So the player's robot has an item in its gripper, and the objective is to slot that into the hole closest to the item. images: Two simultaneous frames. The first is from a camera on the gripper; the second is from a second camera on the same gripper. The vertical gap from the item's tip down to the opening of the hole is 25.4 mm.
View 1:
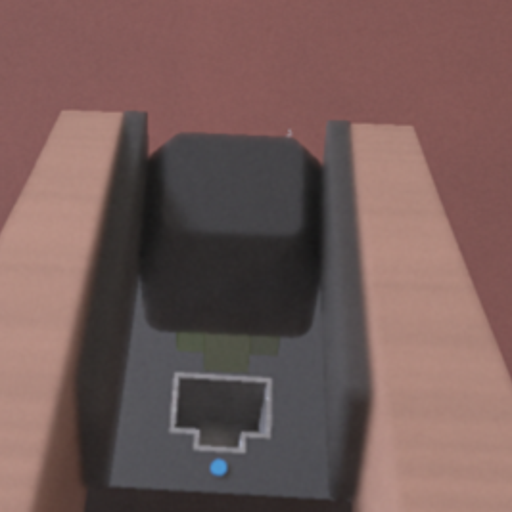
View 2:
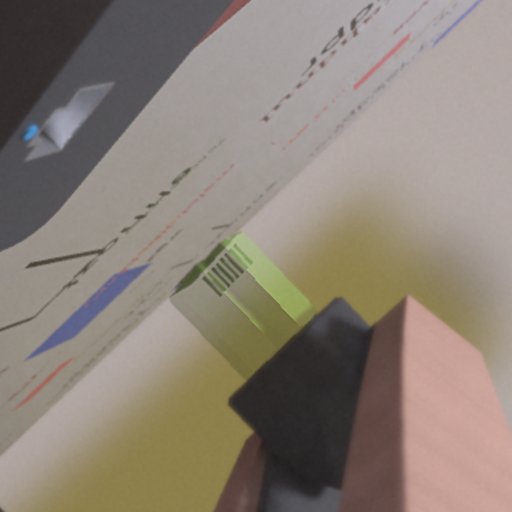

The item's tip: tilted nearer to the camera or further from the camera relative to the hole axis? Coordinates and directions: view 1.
further

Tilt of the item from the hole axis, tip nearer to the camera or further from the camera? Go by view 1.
further

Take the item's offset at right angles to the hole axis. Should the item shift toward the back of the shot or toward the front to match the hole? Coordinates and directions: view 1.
Toward the back

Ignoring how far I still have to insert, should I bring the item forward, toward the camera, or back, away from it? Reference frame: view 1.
I should bring it back.

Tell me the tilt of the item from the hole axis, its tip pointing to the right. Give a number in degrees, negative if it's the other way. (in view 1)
2

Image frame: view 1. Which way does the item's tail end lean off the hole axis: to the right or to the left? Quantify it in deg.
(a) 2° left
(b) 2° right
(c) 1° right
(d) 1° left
a

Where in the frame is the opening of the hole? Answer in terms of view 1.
[221, 404]

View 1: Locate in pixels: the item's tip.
[228, 327]

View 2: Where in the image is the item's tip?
[204, 264]

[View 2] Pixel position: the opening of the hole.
[69, 121]

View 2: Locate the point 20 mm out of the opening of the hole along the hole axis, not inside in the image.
[177, 234]

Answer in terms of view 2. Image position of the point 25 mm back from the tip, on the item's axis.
[334, 400]

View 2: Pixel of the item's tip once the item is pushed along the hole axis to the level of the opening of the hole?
[67, 120]

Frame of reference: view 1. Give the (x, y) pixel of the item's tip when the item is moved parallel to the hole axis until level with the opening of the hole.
[218, 411]
